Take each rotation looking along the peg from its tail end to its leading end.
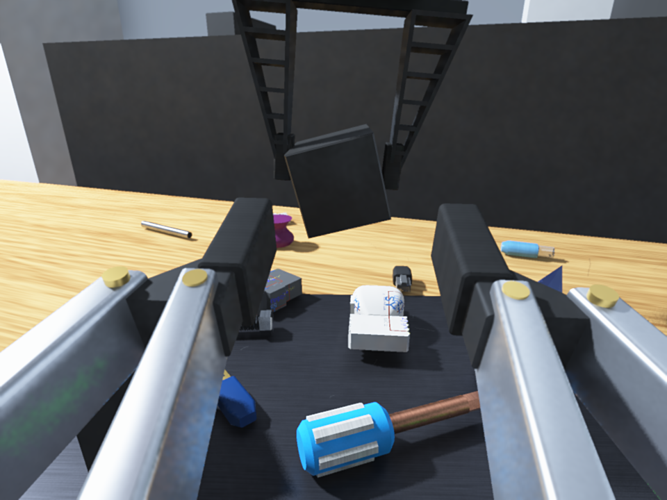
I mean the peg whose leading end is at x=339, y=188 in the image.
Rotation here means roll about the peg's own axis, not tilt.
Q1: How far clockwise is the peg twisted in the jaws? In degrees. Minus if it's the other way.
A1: +19
